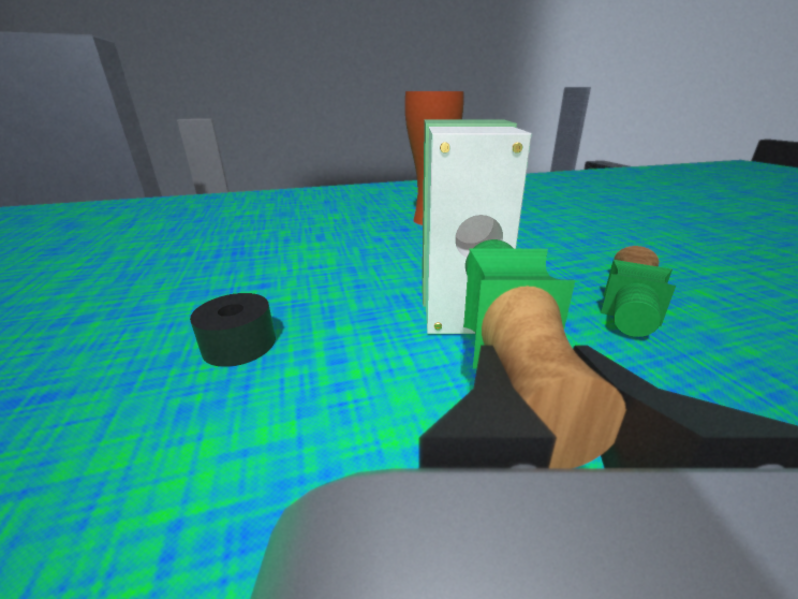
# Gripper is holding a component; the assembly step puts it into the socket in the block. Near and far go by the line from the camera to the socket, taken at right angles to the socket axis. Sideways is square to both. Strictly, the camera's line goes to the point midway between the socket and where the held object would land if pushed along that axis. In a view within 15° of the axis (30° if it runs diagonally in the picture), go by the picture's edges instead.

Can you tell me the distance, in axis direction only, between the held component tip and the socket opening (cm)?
2.82 cm

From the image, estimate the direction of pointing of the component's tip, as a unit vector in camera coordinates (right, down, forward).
[0.00, -0.46, 0.89]

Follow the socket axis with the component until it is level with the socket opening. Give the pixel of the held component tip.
[479, 239]

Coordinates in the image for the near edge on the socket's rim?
[469, 217]

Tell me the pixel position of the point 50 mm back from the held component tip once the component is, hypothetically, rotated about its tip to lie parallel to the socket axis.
[523, 333]

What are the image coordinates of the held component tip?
[490, 263]

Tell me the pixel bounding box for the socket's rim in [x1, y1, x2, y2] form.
[455, 215, 503, 260]

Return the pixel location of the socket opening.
[479, 238]

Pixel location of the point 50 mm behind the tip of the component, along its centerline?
[523, 333]
